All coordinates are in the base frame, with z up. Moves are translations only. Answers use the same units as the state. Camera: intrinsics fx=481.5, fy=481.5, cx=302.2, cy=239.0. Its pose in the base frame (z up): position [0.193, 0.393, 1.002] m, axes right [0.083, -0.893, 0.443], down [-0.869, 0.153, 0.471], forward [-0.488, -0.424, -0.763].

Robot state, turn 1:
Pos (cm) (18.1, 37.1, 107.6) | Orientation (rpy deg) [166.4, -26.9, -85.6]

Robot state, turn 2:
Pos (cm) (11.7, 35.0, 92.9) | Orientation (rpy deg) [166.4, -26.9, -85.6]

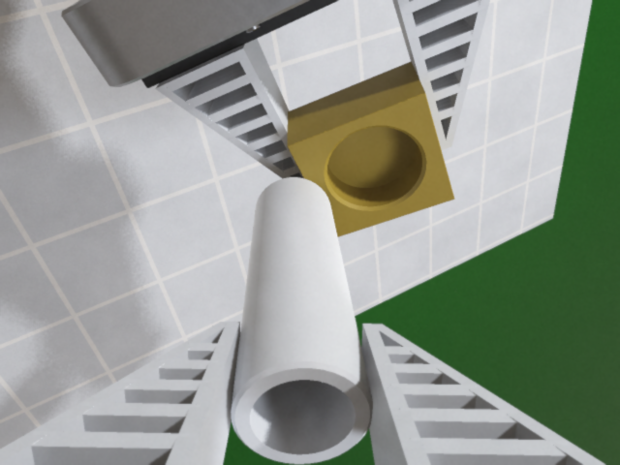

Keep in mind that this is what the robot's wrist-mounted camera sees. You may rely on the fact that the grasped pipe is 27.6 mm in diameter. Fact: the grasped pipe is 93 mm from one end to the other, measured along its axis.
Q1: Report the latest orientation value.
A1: [166.4, -26.9, -85.6]
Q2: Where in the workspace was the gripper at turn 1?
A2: (18.1, 37.1, 107.6)
